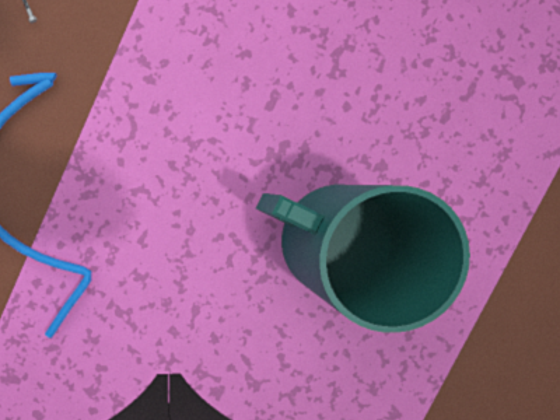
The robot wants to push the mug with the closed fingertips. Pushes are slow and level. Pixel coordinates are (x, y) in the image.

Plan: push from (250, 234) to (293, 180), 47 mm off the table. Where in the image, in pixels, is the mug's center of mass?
(349, 243)

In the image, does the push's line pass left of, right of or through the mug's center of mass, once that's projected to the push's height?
Left of it

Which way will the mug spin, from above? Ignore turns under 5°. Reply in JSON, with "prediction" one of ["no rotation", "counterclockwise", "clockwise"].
{"prediction": "clockwise"}
